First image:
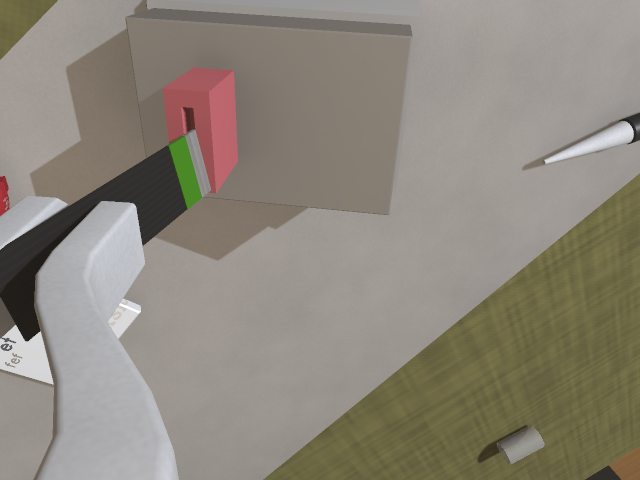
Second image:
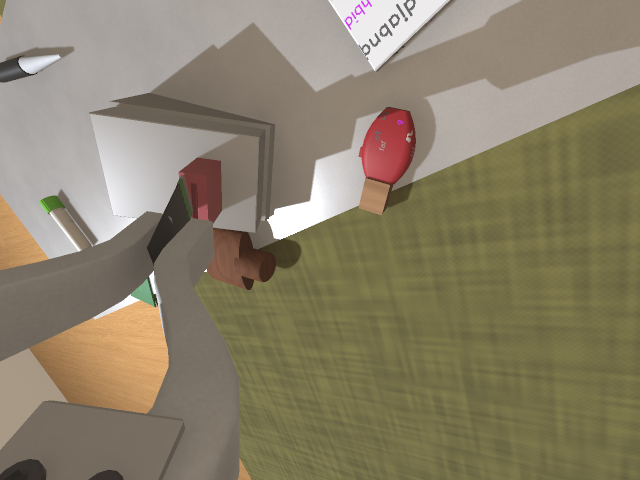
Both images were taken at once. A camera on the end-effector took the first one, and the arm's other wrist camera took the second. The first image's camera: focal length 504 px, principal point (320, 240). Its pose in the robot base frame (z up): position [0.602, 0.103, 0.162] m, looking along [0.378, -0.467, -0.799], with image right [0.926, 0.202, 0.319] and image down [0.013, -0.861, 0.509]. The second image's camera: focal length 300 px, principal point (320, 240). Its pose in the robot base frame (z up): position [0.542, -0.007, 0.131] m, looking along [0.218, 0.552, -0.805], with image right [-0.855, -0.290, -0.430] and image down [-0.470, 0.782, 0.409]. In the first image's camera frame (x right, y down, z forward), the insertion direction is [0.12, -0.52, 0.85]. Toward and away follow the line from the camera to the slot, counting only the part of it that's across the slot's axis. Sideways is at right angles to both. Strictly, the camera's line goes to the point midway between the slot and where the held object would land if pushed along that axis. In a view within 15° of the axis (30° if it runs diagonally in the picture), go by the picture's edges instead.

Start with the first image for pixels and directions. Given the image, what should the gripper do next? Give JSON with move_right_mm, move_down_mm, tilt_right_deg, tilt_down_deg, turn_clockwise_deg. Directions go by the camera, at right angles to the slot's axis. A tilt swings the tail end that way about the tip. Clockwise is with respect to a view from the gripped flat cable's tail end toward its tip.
{"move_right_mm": -2.2, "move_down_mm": -4.0, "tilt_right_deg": 14, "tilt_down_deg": -2, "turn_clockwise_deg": 10}

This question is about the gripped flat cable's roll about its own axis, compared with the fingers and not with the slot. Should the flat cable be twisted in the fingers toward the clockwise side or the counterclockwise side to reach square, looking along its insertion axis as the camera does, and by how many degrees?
the clockwise side, 11 degrees

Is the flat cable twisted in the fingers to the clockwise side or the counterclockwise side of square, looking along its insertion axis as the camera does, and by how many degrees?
the counterclockwise side, 11 degrees
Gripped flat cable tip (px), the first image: (201, 160)
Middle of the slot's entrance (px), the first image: (190, 143)
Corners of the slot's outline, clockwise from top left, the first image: (182, 108), (192, 109), (198, 176), (189, 175)
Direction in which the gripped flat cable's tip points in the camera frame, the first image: [0.35, -0.51, 0.78]
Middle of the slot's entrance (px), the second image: (194, 202)
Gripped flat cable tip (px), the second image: (187, 193)
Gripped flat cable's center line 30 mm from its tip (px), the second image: (174, 228)
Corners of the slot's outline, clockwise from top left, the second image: (190, 183), (195, 184), (198, 220), (193, 220)
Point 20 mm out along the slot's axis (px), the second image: (173, 226)
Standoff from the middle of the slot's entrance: 0.03 cm
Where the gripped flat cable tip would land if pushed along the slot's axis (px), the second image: (187, 193)
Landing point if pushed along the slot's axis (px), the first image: (202, 160)

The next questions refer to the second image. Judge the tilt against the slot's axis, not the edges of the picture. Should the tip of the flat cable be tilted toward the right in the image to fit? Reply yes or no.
yes

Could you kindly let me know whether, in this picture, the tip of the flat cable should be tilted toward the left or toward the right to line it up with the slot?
The tip should be tilted toward the right.
